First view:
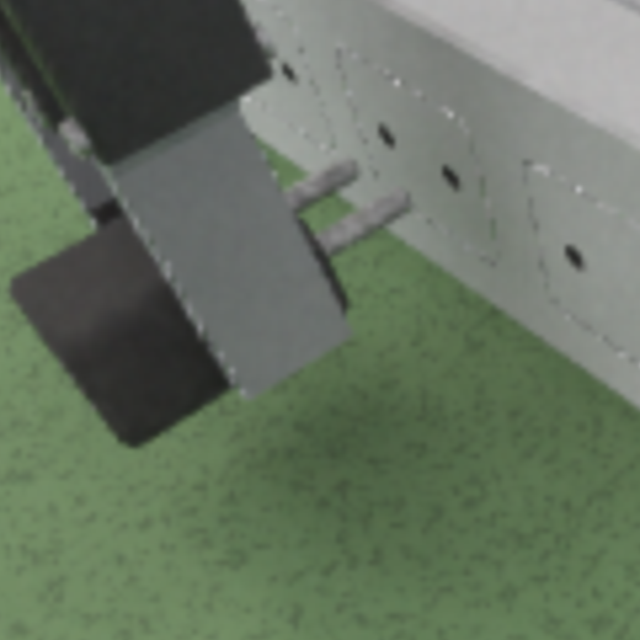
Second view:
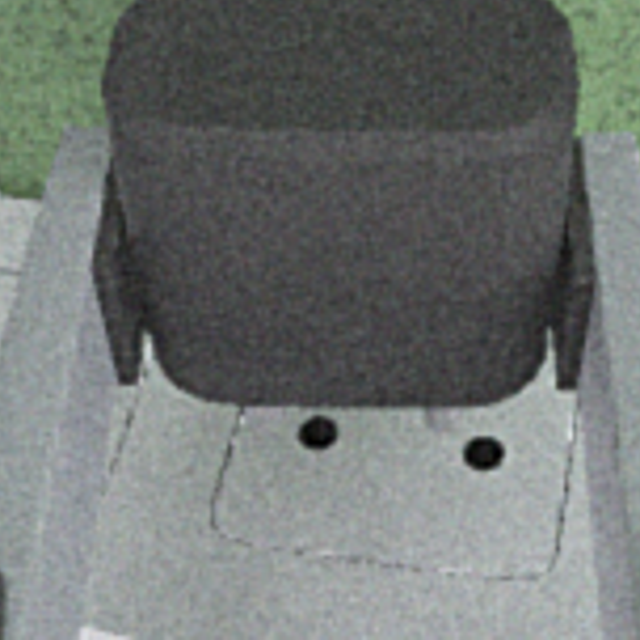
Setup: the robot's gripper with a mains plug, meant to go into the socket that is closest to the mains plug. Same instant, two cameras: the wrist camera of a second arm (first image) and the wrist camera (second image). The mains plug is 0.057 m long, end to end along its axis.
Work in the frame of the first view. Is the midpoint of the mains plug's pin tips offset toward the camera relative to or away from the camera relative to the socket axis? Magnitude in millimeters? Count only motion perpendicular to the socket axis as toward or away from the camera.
toward, 5 mm
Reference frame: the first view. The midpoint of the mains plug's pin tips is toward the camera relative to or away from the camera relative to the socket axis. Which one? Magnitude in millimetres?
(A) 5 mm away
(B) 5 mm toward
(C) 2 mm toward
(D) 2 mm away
B
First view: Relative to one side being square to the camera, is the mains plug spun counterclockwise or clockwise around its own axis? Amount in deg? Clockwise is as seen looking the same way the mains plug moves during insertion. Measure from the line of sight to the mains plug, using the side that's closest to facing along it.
clockwise, 26 deg
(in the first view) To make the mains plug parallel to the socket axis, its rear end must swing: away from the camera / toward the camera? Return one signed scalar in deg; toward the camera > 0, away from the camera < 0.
5
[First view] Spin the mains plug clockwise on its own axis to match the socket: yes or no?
yes
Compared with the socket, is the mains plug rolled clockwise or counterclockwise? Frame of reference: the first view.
counterclockwise
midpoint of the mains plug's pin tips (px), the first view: (379, 181)
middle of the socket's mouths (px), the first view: (418, 156)
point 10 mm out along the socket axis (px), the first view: (370, 184)
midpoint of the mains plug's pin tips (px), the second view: (354, 417)
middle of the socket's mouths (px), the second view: (400, 444)
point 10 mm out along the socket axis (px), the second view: (393, 402)
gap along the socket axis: 10 mm
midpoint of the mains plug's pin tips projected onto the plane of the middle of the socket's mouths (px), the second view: (363, 458)
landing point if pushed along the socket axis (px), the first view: (427, 152)
